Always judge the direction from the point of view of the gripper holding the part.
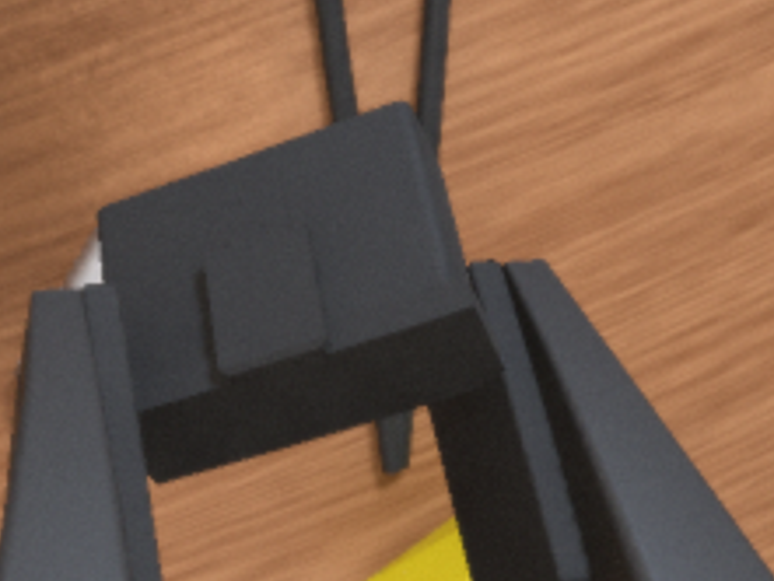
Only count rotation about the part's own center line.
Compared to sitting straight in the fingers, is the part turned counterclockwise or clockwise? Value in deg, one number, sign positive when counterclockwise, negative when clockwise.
32
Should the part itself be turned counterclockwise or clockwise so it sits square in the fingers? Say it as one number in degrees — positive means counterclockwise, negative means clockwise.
-32
